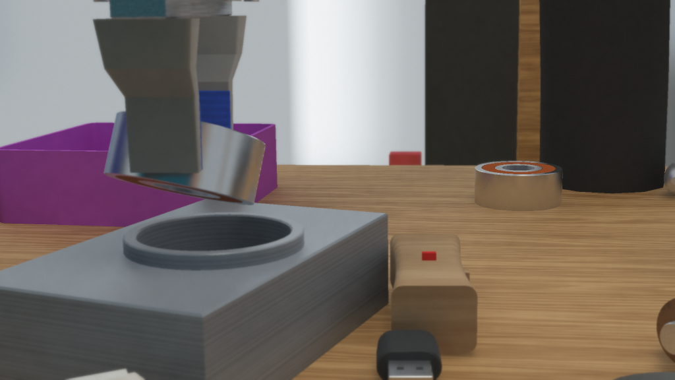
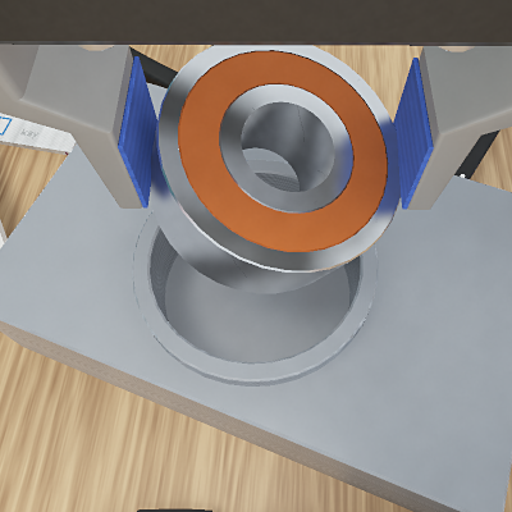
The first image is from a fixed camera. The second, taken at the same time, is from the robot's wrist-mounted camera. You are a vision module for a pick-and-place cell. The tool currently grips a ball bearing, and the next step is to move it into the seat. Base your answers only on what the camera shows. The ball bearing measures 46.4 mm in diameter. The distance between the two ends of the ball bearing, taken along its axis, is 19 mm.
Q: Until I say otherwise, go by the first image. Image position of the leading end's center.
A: (179, 189)
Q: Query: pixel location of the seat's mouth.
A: (214, 231)
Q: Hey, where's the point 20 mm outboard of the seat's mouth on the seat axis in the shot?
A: (211, 166)
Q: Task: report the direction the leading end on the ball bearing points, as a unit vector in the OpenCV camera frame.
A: [-0.19, 0.98, -0.10]
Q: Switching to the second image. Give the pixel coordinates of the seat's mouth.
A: (255, 257)
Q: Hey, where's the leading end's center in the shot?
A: (260, 185)
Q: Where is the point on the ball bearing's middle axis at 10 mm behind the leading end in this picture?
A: (274, 166)
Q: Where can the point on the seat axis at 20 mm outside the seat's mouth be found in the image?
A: (252, 210)
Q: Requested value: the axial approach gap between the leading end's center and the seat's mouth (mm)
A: 12.8
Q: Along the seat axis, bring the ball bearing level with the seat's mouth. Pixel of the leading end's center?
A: (261, 217)
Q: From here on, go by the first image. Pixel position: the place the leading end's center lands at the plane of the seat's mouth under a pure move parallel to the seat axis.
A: (181, 230)
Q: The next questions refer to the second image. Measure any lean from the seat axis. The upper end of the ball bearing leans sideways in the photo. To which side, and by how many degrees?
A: Right, 16°
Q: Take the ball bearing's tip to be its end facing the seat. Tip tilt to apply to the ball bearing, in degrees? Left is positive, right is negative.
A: -16°
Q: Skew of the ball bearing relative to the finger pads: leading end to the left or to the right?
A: left
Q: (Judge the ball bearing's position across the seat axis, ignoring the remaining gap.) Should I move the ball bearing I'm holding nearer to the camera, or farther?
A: I should move it nearer.
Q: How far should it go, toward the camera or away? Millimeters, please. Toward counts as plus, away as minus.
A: +10.4 mm
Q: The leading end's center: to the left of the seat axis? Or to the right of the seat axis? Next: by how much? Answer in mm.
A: 2.0 mm right
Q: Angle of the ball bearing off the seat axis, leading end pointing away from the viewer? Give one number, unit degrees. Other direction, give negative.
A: +12
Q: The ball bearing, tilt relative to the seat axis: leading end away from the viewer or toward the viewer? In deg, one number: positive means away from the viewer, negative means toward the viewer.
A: +12
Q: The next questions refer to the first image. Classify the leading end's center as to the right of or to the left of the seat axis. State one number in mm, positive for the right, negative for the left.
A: -10.0
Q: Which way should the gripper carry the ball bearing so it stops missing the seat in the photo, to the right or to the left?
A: It should carry it to the right.
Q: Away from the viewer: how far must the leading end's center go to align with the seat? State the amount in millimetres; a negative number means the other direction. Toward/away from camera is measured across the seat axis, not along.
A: -3.5
